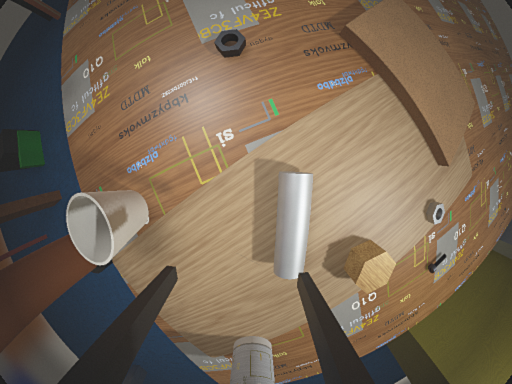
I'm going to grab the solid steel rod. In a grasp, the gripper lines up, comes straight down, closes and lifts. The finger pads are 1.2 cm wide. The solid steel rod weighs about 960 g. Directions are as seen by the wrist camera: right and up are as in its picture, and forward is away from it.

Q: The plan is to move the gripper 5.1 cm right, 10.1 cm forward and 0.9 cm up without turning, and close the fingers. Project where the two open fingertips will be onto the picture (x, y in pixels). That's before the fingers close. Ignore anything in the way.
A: (254, 231) and (322, 232)

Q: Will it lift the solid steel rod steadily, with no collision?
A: Yes
